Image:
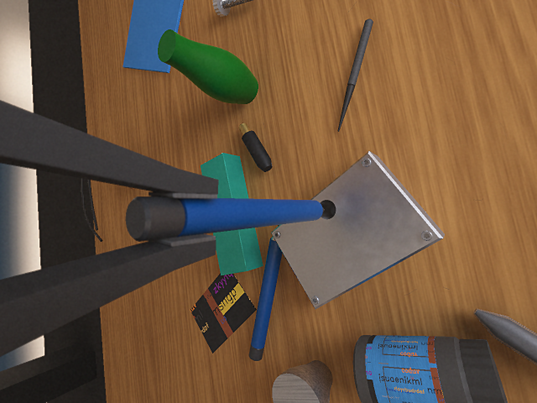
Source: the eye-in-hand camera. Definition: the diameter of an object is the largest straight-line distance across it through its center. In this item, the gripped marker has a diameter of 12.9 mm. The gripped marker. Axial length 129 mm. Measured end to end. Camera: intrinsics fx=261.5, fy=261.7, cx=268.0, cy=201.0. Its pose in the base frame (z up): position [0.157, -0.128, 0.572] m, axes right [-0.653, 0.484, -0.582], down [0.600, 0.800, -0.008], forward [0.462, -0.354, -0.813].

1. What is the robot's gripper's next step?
It's lined up and straight, so push it straight in.
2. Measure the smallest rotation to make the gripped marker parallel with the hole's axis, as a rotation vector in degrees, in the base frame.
[0, 0, 0]
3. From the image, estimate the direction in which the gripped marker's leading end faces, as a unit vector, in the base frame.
[0.00, 0.00, -1.00]
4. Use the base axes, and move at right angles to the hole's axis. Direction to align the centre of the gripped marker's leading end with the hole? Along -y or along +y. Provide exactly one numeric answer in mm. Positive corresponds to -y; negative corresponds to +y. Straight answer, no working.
+0.2
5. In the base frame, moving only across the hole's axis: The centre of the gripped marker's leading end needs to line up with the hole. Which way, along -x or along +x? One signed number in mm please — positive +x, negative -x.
+0.2
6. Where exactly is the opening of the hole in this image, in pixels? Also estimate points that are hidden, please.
(326, 209)
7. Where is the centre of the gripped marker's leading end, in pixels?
(323, 209)
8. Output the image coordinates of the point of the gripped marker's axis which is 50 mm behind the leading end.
(284, 211)
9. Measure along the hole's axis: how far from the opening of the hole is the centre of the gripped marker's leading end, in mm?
4.9 mm
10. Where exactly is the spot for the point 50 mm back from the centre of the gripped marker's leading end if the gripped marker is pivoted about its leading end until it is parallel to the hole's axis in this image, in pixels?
(285, 211)
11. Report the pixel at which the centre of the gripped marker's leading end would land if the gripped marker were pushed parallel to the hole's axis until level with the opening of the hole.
(326, 209)
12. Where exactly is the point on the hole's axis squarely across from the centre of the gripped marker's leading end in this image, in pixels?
(323, 209)
